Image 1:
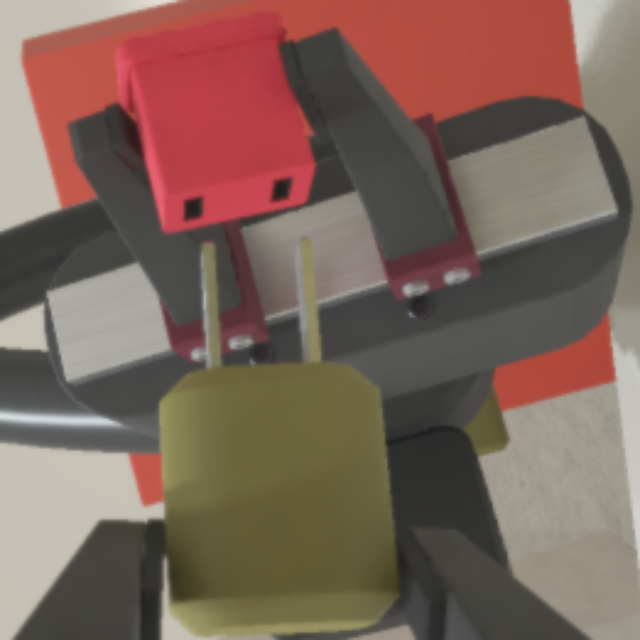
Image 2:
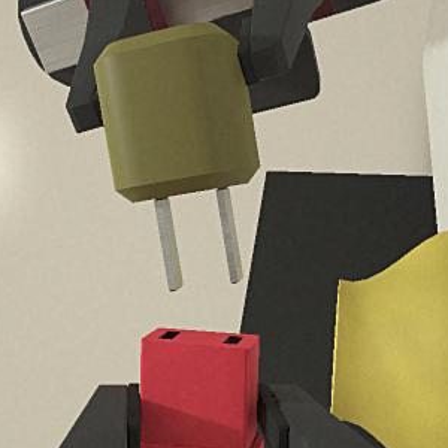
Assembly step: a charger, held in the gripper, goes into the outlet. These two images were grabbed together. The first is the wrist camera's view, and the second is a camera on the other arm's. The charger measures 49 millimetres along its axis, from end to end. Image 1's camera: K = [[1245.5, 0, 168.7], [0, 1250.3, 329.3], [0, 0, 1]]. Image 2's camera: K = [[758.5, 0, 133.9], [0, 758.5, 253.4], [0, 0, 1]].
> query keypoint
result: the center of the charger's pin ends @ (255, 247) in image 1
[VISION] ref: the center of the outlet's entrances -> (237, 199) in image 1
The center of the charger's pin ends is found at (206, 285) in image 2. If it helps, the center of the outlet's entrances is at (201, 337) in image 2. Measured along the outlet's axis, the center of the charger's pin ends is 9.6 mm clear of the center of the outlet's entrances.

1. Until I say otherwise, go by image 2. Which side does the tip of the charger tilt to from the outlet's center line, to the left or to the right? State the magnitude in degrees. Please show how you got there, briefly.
Tip at (206, 285)
30 mm back along its center line: (182, 137)
If it were straight, that would be at (210, 135)
The difference has a component of 27.8 px to the left
At about 5.04 px/mm, that's 27.8 / 5.04 = 5.5 mm
Its tail end leans asin(5.5 / 30) = 11° that way, so its tip points to the right
Answer: 11° right
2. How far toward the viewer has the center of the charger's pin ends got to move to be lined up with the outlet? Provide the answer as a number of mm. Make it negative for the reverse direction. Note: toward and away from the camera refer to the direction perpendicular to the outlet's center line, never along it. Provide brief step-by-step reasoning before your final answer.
Image 2: tip at (206, 285), outlet at (201, 337)
Image 1: tip at (255, 247), outlet at (237, 199)
Let g be the gap along the axis, d the offset away from image 2's camera, and s the offset to the right in image 2
s ≈ 0.8 mm
In image 2 it looks 10.5 mm out along the axis: 0.98 g + 0.2 d = 10.5
In image 1 it looks 6.7 mm out along the axis: 0.92 g - 0.39 d - 0.02 s = 6.7
Solving: g = 9.6 mm, d = 5.4 mm
Answer: 5.4
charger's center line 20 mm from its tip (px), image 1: (265, 393)
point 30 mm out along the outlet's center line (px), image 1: (293, 402)
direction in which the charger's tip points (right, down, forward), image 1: [-0.05, -0.96, 0.29]
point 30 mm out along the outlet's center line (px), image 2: (204, 184)
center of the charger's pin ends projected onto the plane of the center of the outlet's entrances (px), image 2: (205, 332)
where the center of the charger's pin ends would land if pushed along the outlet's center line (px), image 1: (237, 182)
